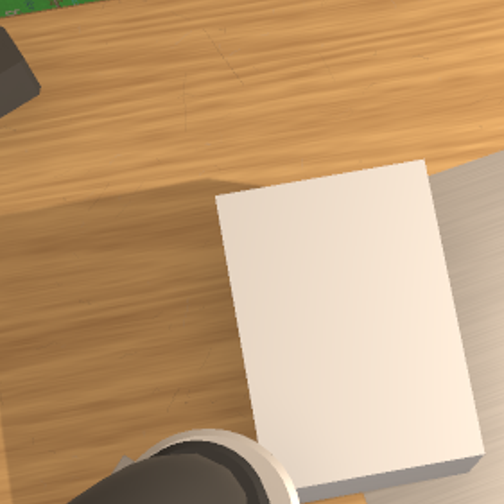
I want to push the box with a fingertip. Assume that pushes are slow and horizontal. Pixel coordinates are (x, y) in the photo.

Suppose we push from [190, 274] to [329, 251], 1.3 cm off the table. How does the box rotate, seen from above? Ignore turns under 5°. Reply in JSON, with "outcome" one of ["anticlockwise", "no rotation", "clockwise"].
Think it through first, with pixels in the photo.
In the photo, it goes mostly right.
The center of mass is at [346, 339]. Projected to the push's height, it's at [345, 349].
The push's line passes above the center of mass.
Pushing right, above the center of mass, turns it clockwise.
Answer: {"outcome": "clockwise"}
